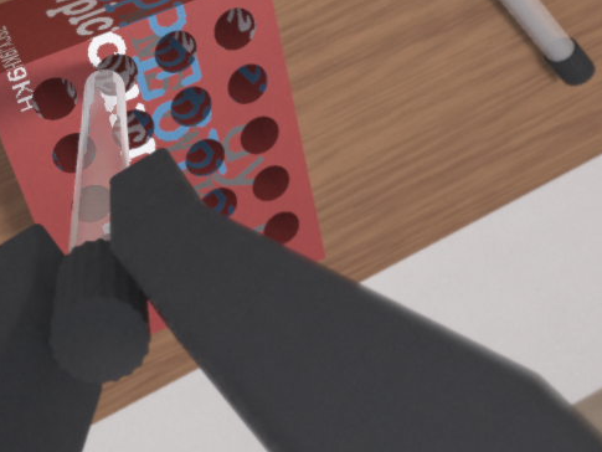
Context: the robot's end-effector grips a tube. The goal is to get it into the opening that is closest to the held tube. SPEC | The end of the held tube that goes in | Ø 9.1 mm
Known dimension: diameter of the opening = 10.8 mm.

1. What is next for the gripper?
Swing the tube's tail end 15 degrees to the right and 6 degrees toward the bottom of the picture, pivoting on its tip. Move the tube 5.1 mm to the right and 1.1 mm toward the bottom of the picture. Then guide it straight in.

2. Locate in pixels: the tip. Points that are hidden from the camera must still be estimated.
(104, 87)

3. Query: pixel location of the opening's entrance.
(116, 75)

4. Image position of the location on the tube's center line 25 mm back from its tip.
(104, 125)

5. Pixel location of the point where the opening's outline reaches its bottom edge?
(116, 96)

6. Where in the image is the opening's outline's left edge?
(93, 77)

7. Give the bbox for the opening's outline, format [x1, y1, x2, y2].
[93, 53, 137, 96]

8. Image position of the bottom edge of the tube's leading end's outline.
(105, 105)

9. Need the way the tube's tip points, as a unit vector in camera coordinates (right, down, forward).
[-0.03, -0.30, 0.95]

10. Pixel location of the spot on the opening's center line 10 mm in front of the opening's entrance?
(128, 91)

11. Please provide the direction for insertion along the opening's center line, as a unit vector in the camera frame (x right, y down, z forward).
[-0.29, -0.39, 0.88]

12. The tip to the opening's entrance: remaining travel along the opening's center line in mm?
8.8 mm

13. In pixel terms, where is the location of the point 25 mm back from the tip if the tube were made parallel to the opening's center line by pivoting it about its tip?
(137, 136)

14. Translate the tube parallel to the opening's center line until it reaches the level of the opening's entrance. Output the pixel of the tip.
(95, 73)
